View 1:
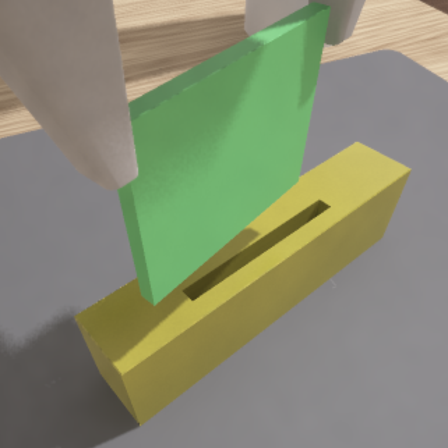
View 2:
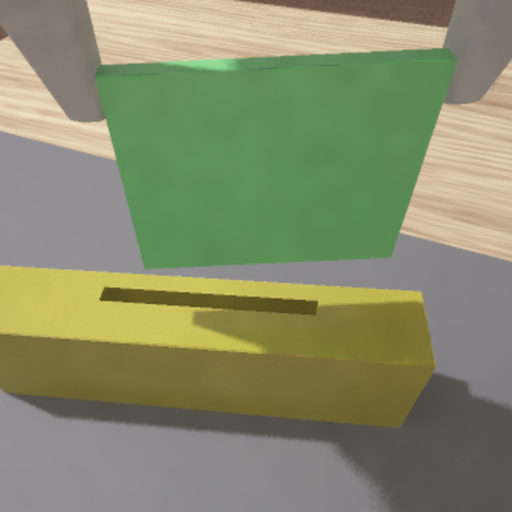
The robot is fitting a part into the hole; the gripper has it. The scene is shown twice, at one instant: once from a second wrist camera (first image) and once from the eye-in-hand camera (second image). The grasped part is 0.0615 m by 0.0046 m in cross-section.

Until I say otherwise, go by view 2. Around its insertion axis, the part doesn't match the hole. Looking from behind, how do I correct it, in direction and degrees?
Clockwise by 8°
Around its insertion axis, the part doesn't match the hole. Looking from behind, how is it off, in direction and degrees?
Counter-clockwise by 8°
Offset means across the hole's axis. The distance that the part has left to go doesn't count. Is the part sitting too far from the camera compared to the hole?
No
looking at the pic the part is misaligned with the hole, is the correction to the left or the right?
to the left
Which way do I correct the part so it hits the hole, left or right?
left
